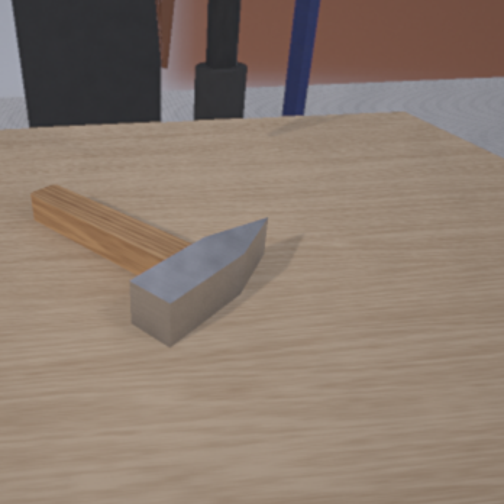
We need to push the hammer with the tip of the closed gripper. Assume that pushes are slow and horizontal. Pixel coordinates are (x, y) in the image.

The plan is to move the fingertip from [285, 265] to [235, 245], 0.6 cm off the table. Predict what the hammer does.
It slides, and turns counterclockwise by about 20° (seen from above).
